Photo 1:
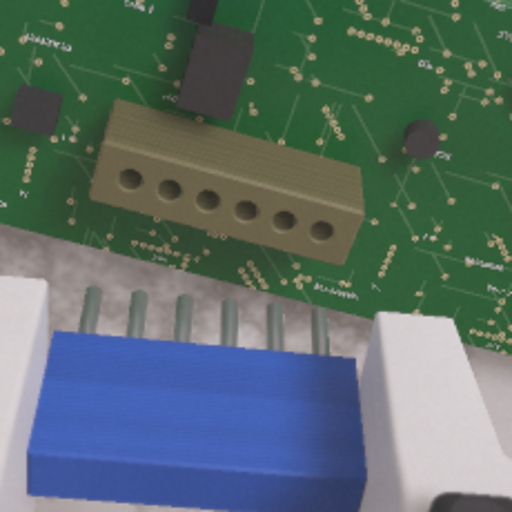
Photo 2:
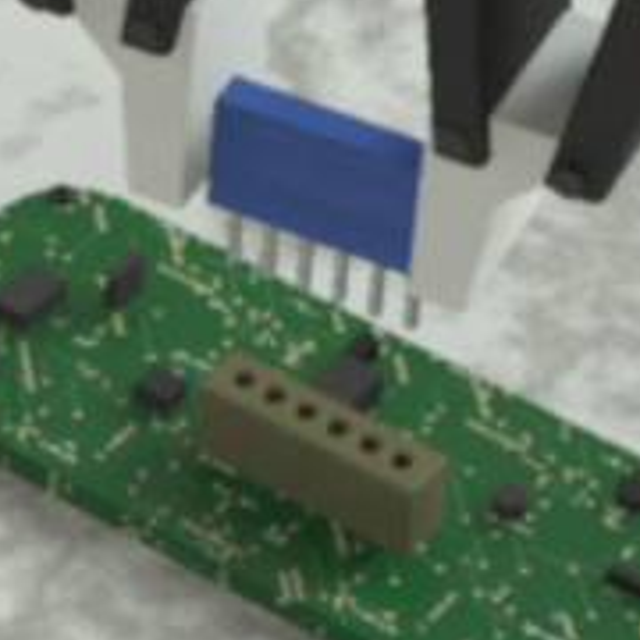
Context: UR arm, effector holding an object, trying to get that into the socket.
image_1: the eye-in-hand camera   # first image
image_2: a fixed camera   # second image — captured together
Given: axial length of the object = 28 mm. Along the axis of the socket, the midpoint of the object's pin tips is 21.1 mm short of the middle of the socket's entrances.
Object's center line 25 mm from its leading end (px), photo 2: (334, 145)
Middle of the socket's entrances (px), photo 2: (321, 419)
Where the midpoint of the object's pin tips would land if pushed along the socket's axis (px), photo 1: (217, 204)
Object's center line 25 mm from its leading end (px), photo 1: (198, 463)
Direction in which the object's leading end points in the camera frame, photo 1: [-0.01, -0.60, 0.80]
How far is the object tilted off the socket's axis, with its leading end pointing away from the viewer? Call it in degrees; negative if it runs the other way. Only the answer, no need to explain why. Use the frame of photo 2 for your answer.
+1
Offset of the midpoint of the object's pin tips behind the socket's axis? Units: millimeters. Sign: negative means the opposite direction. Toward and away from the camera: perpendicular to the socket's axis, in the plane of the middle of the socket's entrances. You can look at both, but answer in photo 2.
+0.7
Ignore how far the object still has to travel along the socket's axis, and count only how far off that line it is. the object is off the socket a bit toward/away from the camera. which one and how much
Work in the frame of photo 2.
away, 0.7 mm
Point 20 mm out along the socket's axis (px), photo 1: (218, 300)
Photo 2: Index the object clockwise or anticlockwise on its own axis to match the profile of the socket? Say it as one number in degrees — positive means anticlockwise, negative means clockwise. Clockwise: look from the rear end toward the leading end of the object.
-10
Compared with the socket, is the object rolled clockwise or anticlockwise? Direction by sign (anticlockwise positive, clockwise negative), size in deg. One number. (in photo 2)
+10
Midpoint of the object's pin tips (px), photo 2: (321, 292)
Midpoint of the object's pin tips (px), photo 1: (207, 303)
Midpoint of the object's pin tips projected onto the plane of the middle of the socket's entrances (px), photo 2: (313, 414)
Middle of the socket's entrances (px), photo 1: (226, 206)
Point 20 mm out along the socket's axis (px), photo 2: (328, 303)
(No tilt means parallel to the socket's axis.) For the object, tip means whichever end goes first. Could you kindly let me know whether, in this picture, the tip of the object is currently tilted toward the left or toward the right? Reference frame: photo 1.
The tip is tilted toward the left.
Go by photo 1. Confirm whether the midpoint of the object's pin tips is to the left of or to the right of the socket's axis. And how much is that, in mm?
Left, 1.2 mm
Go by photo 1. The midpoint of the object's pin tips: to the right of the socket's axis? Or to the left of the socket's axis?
Left
